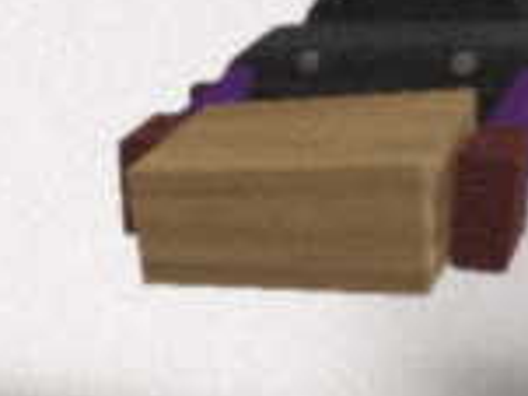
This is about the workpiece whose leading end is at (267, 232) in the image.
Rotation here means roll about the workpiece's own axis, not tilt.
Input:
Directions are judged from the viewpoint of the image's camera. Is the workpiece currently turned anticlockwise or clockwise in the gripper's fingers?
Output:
Anticlockwise
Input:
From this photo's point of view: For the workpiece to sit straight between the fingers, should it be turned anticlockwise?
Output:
No
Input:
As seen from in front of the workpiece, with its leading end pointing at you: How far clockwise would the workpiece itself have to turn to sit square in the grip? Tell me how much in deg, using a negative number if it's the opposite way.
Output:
+5
